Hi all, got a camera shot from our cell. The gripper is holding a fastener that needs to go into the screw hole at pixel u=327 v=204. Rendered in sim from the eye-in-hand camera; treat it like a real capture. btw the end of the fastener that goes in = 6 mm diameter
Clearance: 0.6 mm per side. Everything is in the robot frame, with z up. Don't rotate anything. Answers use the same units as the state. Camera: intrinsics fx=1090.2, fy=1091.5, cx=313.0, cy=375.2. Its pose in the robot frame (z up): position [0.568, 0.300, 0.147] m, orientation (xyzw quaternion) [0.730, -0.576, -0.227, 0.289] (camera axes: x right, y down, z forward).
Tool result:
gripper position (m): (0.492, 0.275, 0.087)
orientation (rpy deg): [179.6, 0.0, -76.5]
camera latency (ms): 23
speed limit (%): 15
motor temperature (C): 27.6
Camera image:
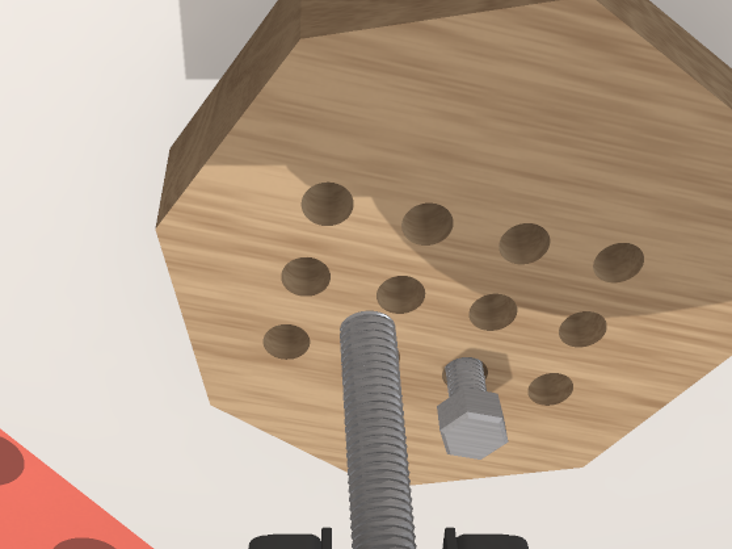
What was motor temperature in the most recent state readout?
27.6 C
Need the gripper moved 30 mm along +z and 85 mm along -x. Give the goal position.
(0.407, 0.275, 0.117)
